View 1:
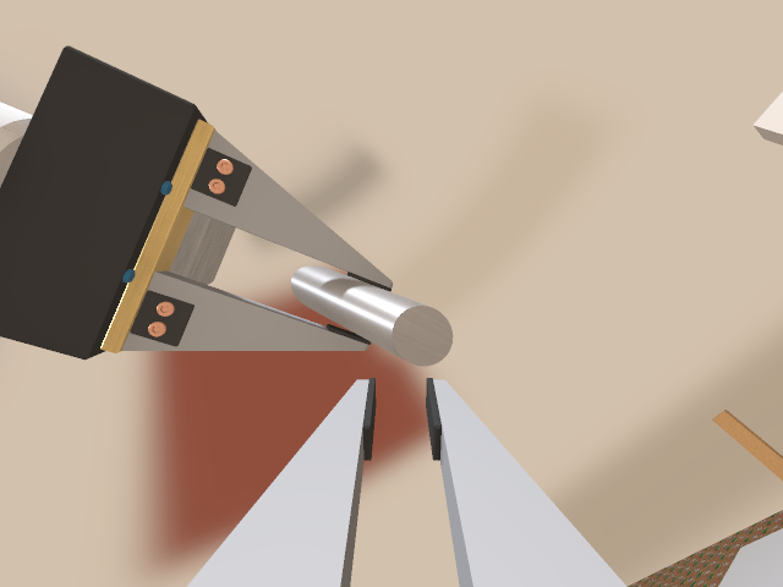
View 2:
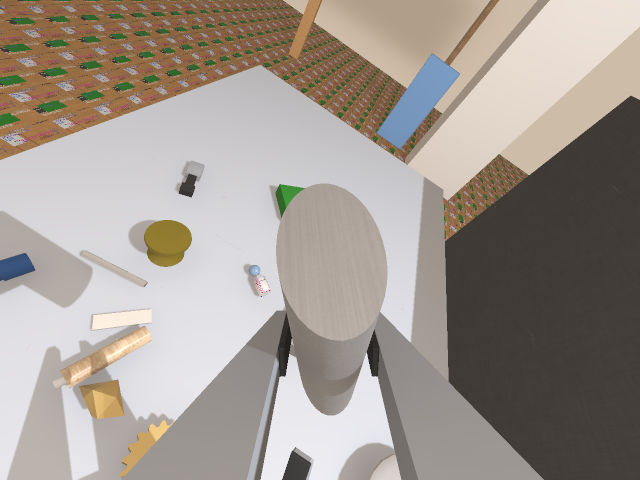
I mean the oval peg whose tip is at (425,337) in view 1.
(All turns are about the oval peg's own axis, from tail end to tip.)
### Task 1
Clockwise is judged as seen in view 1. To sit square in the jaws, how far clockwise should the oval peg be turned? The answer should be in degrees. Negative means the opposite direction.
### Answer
-5

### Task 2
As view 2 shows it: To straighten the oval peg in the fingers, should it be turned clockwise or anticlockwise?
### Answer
clockwise

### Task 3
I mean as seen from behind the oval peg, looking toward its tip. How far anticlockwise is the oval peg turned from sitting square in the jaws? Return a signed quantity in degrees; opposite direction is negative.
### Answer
5

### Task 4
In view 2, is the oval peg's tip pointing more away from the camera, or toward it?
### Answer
away

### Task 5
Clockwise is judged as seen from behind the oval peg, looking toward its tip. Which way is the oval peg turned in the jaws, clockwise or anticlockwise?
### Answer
anticlockwise
